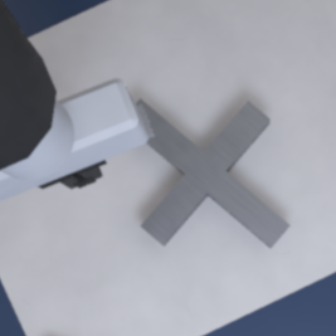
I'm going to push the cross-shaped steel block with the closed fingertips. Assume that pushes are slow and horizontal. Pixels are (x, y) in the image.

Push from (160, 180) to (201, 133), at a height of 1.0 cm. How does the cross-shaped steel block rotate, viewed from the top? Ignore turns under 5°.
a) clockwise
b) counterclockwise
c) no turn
a
